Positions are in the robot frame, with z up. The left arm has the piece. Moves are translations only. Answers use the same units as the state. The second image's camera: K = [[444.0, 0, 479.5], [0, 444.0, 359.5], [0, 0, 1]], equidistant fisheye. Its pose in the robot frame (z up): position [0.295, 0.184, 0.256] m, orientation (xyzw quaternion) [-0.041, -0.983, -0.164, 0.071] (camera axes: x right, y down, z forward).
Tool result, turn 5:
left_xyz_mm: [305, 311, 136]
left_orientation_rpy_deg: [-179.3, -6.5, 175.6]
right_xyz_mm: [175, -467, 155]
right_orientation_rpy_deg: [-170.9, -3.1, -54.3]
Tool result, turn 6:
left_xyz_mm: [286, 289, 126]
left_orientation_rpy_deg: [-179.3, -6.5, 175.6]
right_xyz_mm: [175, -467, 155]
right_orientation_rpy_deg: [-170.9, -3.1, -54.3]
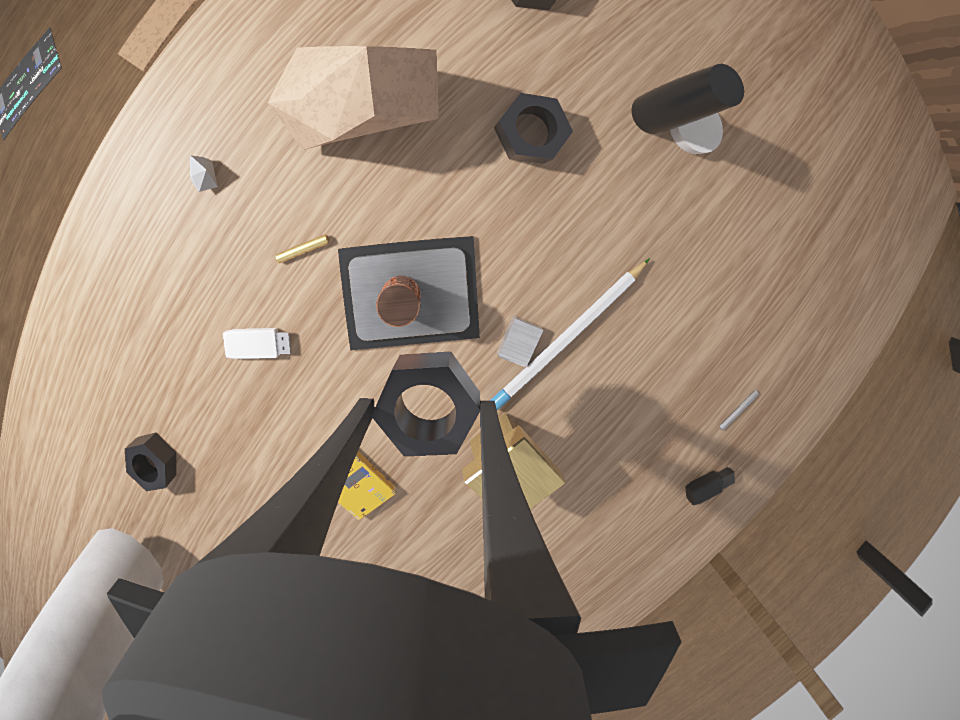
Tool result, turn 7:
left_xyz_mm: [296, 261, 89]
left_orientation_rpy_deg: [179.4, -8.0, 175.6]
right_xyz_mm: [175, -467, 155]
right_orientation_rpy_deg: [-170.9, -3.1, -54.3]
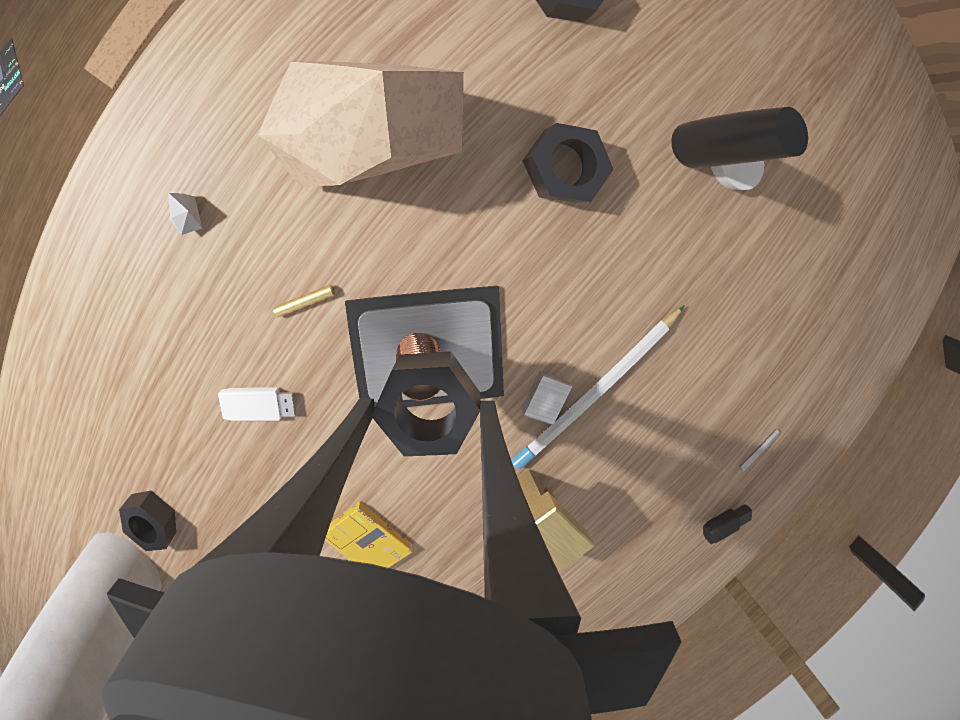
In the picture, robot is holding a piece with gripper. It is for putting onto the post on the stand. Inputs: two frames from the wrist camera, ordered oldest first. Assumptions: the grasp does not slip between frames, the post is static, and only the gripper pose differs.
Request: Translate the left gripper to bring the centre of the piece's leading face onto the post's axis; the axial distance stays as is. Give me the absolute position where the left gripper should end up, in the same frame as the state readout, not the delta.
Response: [299, 257, 89]
